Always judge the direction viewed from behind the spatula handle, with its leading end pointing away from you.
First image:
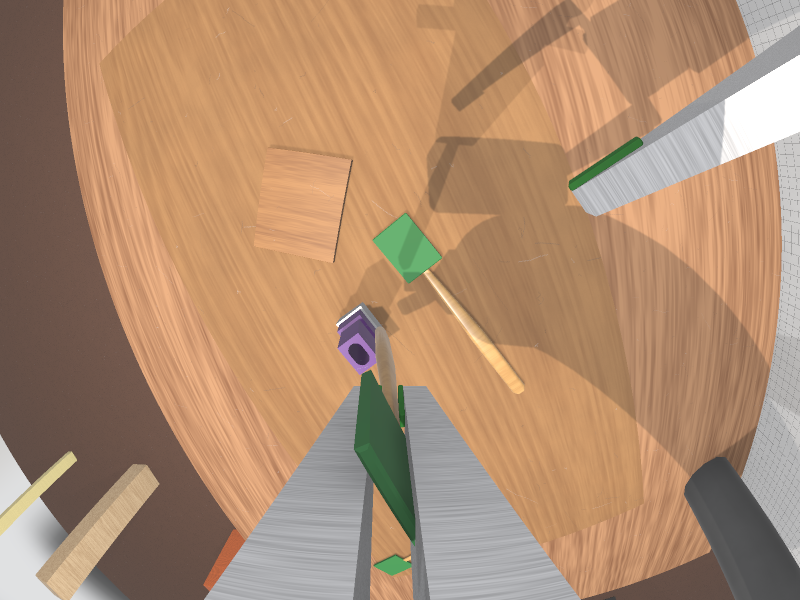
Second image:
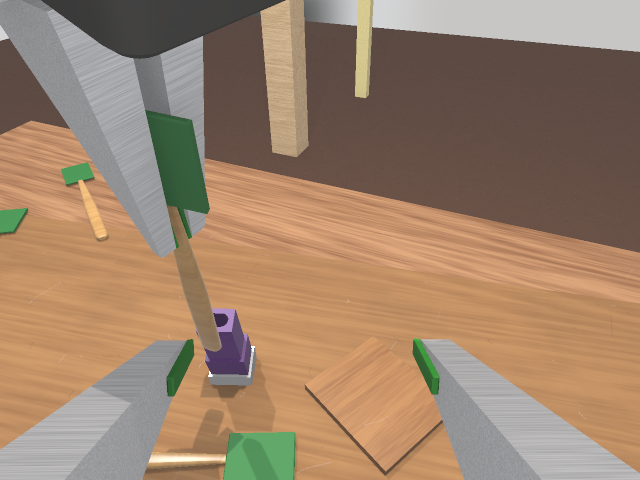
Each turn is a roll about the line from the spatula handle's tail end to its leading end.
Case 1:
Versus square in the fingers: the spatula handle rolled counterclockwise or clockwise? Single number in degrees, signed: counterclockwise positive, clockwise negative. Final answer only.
25
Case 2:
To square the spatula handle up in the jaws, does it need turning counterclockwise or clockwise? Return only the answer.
clockwise
